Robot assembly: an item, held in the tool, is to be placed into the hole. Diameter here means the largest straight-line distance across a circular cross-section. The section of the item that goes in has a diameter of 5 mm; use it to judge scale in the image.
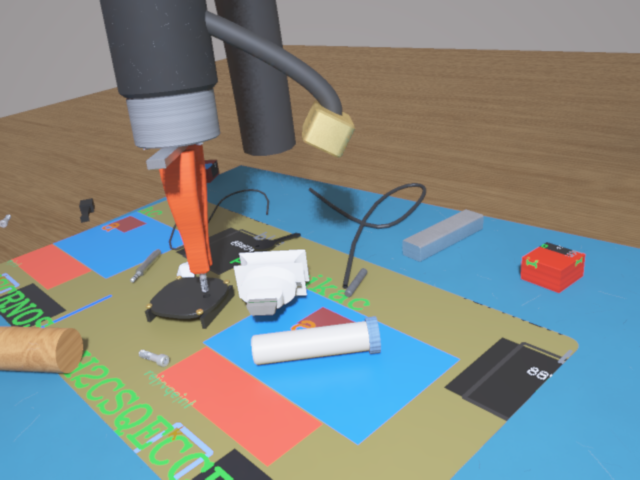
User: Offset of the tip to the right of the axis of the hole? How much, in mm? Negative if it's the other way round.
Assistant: 0
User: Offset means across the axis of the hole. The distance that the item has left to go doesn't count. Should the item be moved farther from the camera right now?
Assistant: No
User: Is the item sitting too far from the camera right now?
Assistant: Yes
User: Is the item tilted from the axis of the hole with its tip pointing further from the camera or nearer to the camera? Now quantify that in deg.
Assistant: Hard to tell from this view: probably between 17° nearer and 10° further. A closer look or another angle would help.
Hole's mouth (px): (206, 295)
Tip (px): (205, 290)
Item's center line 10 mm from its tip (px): (203, 278)
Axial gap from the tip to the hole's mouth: 2 mm
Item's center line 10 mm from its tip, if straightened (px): (202, 278)
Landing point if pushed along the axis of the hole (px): (205, 292)
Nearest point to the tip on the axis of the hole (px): (206, 294)
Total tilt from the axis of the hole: 6°
